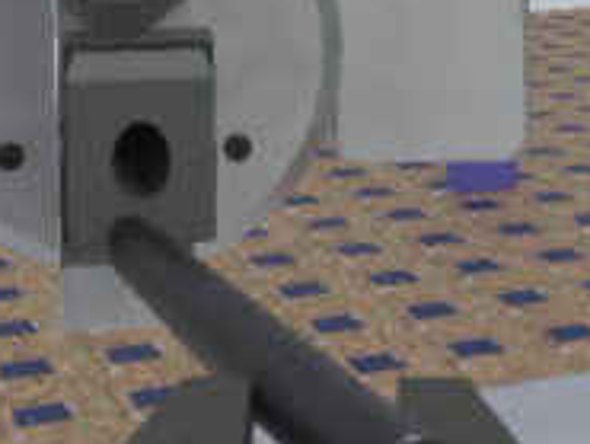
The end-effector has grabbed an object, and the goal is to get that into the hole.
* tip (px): (137, 252)
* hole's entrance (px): (141, 161)
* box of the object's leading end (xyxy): [106, 215, 168, 289]
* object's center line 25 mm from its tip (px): (189, 298)
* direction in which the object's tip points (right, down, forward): [-0.28, 0.09, 0.95]
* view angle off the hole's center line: 10 deg
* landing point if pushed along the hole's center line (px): (137, 250)
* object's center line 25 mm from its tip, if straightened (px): (139, 322)
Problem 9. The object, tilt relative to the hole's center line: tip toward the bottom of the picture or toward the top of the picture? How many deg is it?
4 deg down
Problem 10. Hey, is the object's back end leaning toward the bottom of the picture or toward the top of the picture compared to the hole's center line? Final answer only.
up
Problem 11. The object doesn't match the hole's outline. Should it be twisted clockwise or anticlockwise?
clockwise
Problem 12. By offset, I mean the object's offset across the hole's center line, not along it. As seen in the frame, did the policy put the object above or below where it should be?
Below
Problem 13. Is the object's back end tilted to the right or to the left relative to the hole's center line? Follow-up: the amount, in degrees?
10 deg right
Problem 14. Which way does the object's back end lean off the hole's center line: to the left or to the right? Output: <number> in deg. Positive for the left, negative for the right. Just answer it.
-10
